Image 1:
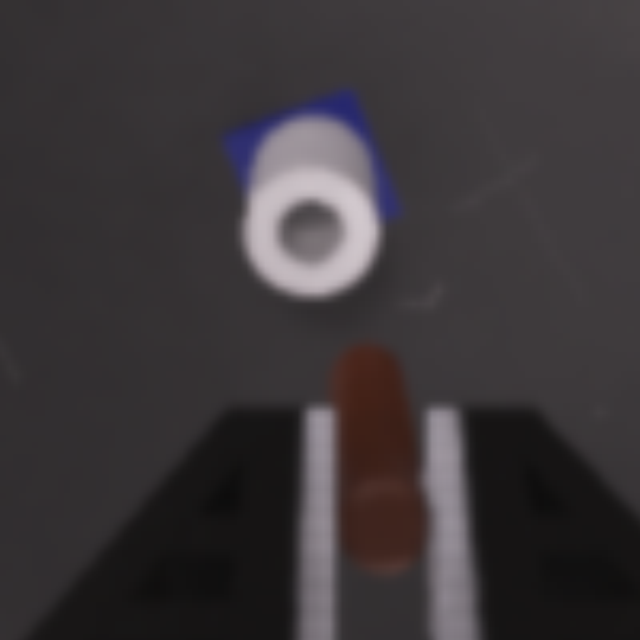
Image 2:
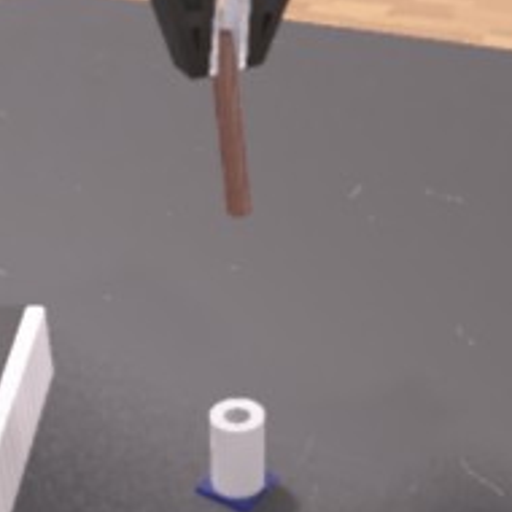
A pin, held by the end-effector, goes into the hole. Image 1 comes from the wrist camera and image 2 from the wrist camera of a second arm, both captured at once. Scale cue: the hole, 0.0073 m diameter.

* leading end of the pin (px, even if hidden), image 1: [366, 377]
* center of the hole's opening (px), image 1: [311, 232]
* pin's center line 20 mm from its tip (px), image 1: [373, 437]
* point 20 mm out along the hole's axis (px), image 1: [309, 297]
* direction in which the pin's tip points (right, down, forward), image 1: [-0.01, -0.25, 0.97]
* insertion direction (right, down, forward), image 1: [-0.01, -0.42, 0.91]
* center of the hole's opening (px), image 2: [237, 414]
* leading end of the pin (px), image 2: [239, 214]
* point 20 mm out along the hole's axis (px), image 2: [235, 348]
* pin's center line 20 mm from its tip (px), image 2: [230, 130]
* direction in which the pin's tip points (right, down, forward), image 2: [0.09, 0.92, 0.39]
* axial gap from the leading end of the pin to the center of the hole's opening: 0.0528 m
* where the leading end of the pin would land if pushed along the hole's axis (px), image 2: [243, 399]
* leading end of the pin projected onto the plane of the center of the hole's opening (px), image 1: [358, 187]
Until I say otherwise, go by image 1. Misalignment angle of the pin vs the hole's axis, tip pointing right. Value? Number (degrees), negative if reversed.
0
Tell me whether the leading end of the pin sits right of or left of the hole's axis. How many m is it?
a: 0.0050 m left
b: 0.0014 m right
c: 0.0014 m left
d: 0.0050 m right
d
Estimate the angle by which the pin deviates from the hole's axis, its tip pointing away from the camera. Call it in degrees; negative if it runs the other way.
10
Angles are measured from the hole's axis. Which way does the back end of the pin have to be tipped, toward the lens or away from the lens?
Away from the lens
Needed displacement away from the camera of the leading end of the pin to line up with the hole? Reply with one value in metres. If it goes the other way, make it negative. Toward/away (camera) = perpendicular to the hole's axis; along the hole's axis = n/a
0.0050
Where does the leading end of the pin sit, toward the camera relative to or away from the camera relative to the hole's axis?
toward
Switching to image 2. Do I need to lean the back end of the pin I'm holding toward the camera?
Yes.
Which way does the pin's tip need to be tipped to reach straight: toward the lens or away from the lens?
Away from the lens, by 9°.
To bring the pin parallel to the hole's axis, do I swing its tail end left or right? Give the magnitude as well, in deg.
right, 5°
